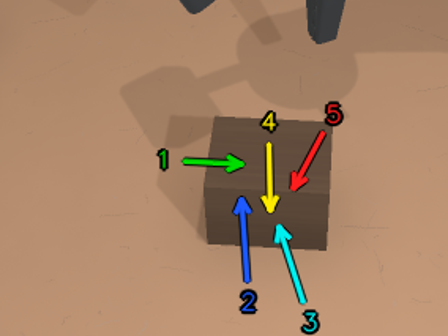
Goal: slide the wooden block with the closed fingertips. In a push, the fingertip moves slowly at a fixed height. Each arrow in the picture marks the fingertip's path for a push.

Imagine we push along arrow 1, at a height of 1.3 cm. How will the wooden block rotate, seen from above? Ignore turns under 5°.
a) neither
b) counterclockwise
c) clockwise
c
